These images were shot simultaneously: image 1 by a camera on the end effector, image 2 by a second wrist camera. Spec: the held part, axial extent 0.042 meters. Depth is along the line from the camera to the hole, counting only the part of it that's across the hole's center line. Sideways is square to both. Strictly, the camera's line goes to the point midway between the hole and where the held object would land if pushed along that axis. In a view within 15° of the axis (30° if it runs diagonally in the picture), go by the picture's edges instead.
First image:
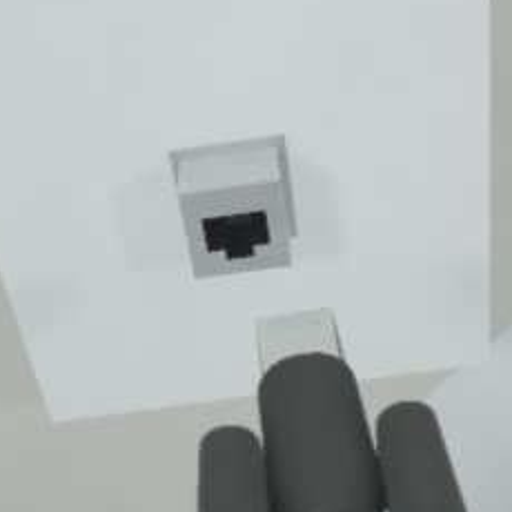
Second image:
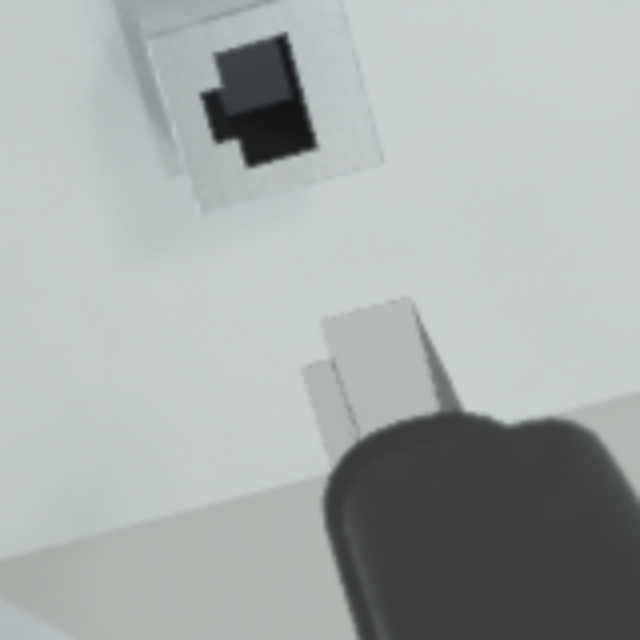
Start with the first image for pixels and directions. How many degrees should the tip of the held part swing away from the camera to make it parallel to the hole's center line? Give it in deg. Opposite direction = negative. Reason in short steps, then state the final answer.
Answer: If it were straight, the held part would be seen about 34° from end-on
It's seen about 35° from end-on
Its rear end leans 35 - 34 = 1° away from the camera, so its tip points towards the camera
=> 1
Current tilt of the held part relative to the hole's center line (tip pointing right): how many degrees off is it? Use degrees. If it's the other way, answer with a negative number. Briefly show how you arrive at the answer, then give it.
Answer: Tip at (295, 330)
30 mm back along its center line: (322, 468)
If it were straight, that would be at (312, 466)
The difference has a component of 9.2 px right
At about 8.25 px/mm, that's 9.2 / 8.25 = 1.1 mm
Its rear end leans asin(1.1 / 30) = 2° that way, so its tip points left
=> -2
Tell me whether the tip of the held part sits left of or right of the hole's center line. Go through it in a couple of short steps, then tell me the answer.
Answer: Tip at (295, 330), hole at (236, 231)
Gap along the axis ≈ 36.4 mm
Pushed straight in, it lands at (281, 223)
Its miss has a component of 46.2 px right
Scale that way ≈ 5.36 px/mm
Offset = 46.2 / 5.36 = 8.6 mm
=> right
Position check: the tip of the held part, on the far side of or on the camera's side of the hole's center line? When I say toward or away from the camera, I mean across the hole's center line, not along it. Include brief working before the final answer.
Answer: The first image: tip at (295, 330), hole at (236, 231)
The second image: tip at (382, 374), hole at (266, 101)
Let g be the gap along the axis, d the offset away from the first image's camera, and s the offset to the right in the first image
s ≈ 8.6 mm
In the first image it looks 15.0 mm out along the axis: 0.45 g + 0.89 d - 0.05 s = 15.0
In the second image it looks -1.0 mm across the axis (right is positive): -0.97 d - 0.23 s = -1.0
Solving: g = 36.3 mm, d = -1.0 mm
=> camera's side
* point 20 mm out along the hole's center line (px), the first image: (237, 285)
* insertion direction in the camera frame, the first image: [-0.05, -0.52, 0.85]
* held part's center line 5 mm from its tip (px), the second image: (397, 413)
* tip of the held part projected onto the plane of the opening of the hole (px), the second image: (293, 183)
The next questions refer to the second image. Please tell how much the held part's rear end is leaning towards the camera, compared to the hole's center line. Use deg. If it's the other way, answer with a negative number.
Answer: -2
